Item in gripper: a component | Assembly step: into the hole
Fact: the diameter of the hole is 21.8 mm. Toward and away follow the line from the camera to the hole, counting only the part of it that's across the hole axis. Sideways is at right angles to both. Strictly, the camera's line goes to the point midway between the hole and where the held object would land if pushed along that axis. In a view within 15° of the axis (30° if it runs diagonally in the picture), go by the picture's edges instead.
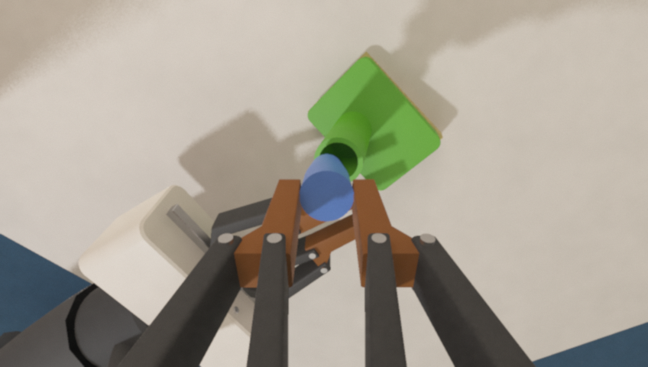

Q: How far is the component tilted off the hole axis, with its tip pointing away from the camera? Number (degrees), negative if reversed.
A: 8
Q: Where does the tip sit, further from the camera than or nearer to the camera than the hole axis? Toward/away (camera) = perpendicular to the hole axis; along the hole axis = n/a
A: further
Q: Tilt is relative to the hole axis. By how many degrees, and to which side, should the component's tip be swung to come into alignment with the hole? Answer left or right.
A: 8 degrees, right
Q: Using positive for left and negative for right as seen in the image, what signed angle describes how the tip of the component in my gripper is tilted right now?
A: 8°
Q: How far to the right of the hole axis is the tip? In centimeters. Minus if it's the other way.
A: -0.36
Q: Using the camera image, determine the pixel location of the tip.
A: [326, 169]
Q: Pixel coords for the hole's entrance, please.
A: [338, 161]
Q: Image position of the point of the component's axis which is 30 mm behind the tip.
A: [326, 190]
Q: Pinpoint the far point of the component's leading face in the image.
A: [320, 182]
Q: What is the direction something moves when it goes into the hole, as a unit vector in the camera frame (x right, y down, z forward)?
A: [0.19, -0.39, 0.90]
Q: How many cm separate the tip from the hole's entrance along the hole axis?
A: 1.21 cm
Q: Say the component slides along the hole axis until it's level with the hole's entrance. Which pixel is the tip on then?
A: [330, 161]
